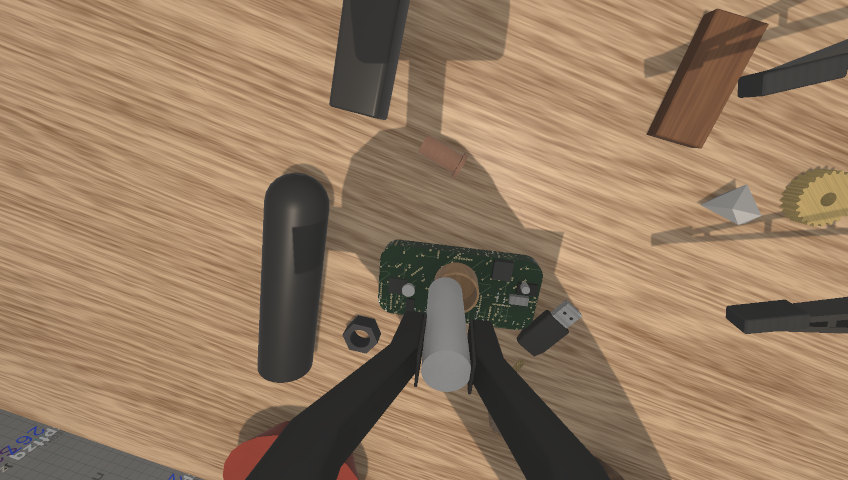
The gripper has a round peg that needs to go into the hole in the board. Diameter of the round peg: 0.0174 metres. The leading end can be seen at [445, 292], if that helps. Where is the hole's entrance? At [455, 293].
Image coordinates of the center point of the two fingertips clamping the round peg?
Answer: [446, 329]
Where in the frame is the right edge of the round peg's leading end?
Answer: [462, 293]
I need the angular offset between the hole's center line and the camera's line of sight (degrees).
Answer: 28
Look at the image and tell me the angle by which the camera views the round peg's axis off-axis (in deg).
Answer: 27
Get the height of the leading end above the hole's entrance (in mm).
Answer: 0.5
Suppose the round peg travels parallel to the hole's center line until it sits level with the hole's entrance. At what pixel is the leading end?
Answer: [445, 292]
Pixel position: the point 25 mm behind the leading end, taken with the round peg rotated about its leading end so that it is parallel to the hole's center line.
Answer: [443, 318]
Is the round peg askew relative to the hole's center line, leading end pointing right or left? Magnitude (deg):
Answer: 2 deg left
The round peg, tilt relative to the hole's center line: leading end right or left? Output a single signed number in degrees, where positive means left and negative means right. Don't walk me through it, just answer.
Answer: 2
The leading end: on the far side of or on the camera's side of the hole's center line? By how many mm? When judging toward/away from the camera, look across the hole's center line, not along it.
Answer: 0.7 mm to the camera's side
